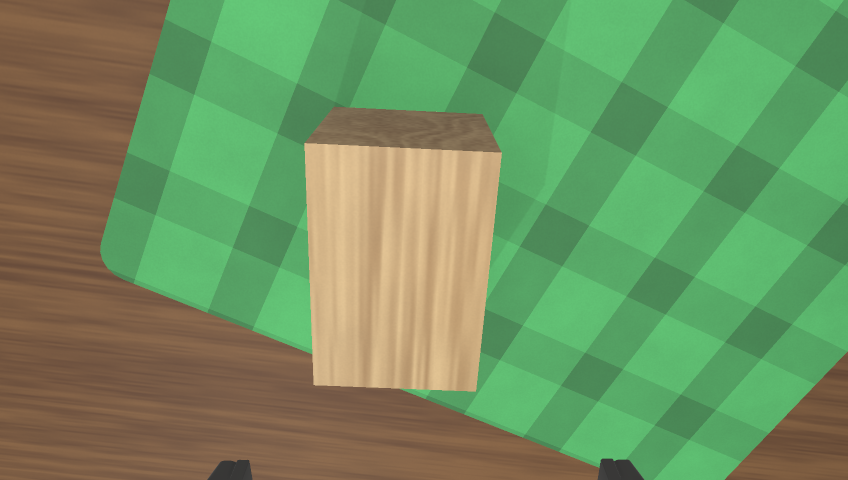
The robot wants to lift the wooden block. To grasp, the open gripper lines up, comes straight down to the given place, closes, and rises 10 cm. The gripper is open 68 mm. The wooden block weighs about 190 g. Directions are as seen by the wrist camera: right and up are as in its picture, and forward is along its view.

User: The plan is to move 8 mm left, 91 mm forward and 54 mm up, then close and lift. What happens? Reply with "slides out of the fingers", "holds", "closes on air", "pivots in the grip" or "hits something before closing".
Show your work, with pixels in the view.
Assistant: Open fingertips: (309, 219) and (497, 219)
Their height above the table: 37 mm
Way in: clear.
The fingers overlap it by 22 mm from their tips.
Width at the pads: 59 mm
Once gripped, the pads press on it head-on.
Weight: about 190 g
Center of mass: (402, 243), 13 mm horizontally from the middle of where it's gripped
The pads can hold that.
Answer: holds

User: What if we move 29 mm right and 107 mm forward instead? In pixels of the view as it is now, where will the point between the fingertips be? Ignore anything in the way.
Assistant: (499, 358)

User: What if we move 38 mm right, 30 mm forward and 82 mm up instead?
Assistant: (576, 95)
